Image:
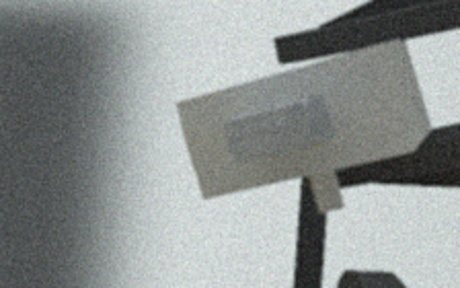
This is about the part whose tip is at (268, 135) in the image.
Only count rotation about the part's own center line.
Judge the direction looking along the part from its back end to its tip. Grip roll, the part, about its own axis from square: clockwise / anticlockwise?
clockwise
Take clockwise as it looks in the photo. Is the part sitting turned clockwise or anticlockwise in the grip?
anticlockwise
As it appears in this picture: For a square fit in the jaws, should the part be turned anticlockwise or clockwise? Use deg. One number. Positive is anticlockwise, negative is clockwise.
-5
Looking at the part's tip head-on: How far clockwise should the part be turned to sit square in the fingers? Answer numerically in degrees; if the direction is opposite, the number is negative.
5
